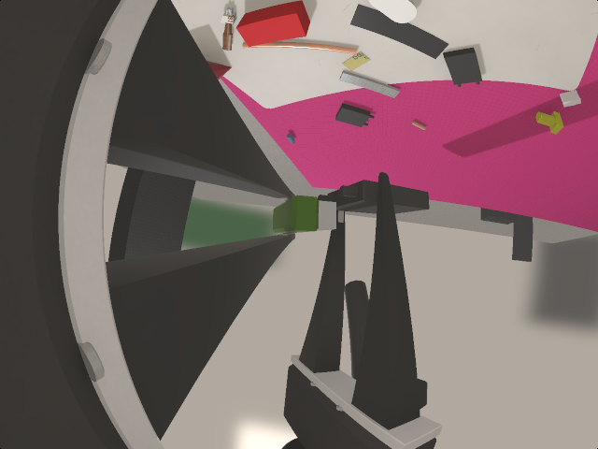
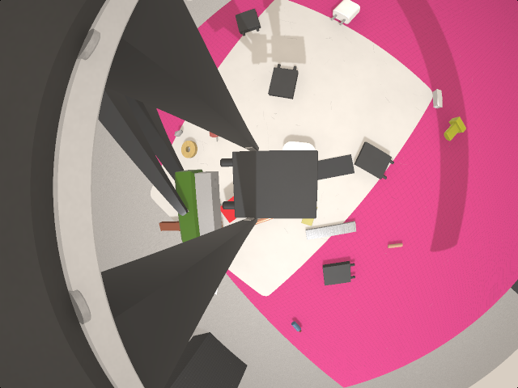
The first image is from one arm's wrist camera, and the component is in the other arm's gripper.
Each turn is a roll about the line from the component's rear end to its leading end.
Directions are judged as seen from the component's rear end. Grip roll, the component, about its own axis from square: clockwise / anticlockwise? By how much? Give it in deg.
9 degrees anticlockwise
